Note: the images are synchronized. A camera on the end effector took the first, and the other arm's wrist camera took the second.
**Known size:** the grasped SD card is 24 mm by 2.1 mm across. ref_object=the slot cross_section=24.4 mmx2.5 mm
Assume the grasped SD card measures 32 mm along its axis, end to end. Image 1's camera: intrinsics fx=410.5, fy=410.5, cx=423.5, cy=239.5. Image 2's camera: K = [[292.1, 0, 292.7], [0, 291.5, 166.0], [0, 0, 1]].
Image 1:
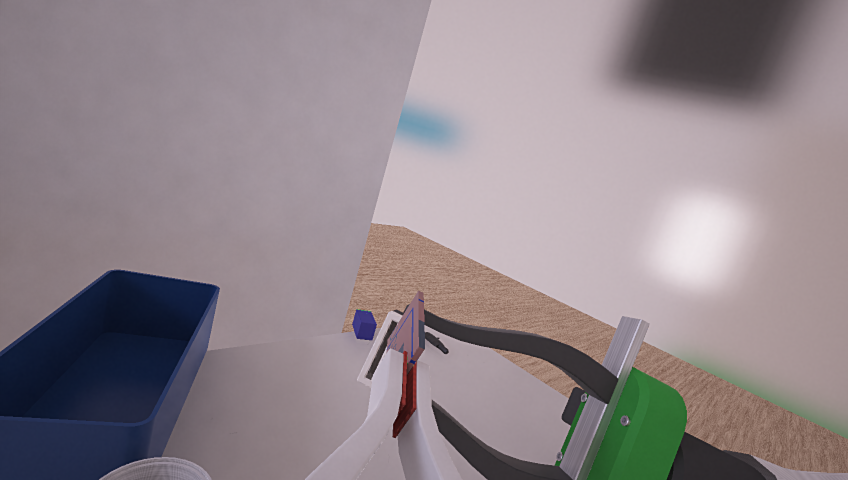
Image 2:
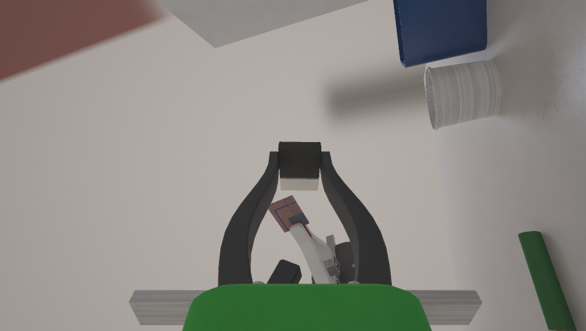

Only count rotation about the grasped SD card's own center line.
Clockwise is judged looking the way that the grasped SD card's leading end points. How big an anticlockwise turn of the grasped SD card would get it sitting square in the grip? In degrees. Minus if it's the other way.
0
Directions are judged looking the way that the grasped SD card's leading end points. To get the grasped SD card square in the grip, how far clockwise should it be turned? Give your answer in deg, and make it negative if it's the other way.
0
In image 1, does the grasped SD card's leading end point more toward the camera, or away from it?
Away
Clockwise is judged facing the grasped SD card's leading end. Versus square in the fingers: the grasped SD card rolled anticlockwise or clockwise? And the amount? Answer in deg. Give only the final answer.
0°
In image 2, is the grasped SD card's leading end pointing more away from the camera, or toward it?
Toward
